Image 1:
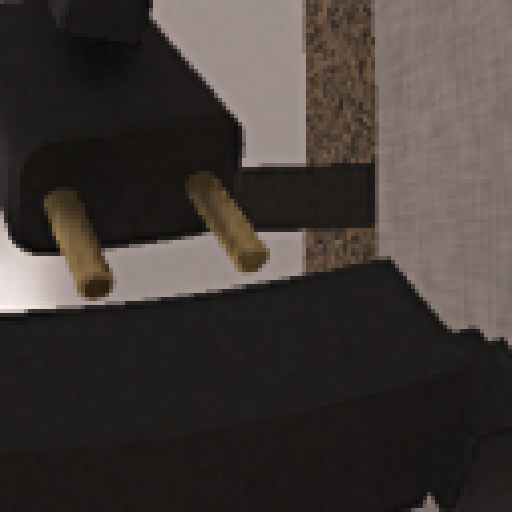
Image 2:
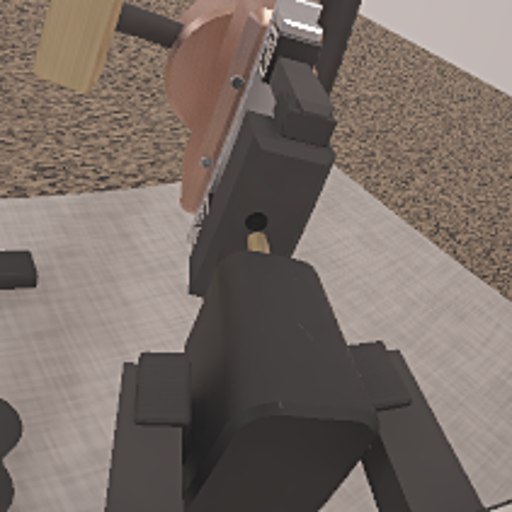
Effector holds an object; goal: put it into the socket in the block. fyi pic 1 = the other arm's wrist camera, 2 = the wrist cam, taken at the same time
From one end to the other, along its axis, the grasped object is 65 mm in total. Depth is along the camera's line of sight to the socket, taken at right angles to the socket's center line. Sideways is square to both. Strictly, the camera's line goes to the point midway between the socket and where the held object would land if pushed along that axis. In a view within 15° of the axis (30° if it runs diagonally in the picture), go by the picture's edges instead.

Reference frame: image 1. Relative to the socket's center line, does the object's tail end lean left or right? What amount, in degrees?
Left, 3 deg
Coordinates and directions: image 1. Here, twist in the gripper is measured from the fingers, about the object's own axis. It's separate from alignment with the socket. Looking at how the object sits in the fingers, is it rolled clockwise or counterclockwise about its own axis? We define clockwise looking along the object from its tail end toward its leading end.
Clockwise
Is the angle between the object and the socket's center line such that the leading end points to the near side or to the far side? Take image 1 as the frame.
Far side
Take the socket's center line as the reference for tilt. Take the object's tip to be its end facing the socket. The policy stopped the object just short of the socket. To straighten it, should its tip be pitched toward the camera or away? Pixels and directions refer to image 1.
Its tip should be pitched toward the camera.
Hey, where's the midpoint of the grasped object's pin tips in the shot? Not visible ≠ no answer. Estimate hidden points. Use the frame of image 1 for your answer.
(178, 276)
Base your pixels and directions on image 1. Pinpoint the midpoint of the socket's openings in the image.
(201, 334)
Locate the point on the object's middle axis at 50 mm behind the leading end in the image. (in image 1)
(76, 88)
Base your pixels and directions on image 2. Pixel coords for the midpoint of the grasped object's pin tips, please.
(243, 272)
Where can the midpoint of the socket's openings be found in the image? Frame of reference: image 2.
(243, 251)
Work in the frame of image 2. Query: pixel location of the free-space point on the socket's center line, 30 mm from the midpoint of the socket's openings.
(254, 326)
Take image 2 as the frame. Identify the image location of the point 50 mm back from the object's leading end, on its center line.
(265, 416)
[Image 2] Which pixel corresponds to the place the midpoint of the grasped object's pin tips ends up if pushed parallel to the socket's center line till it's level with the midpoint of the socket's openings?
(240, 250)
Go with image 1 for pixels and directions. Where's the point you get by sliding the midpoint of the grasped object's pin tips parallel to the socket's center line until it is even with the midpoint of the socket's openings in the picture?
(200, 328)
